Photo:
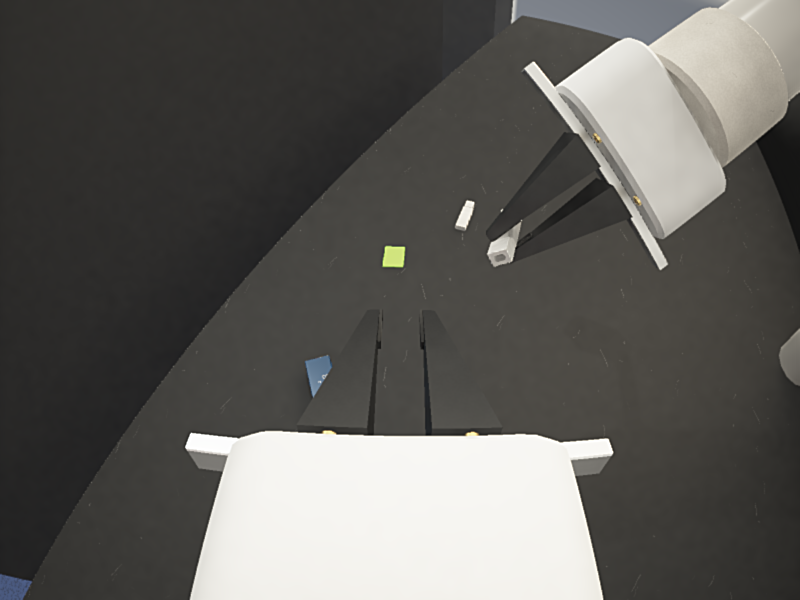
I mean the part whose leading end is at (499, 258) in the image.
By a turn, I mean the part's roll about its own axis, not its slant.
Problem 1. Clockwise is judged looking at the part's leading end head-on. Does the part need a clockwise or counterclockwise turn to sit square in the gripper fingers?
counterclockwise
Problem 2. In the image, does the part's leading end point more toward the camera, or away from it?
toward
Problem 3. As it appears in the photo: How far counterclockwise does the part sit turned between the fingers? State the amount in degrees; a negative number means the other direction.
-14.1
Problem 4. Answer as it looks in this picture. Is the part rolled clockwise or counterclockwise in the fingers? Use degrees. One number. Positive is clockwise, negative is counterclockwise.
14.1
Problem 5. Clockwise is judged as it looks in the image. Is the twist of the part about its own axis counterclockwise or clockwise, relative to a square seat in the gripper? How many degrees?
clockwise, 14.1°
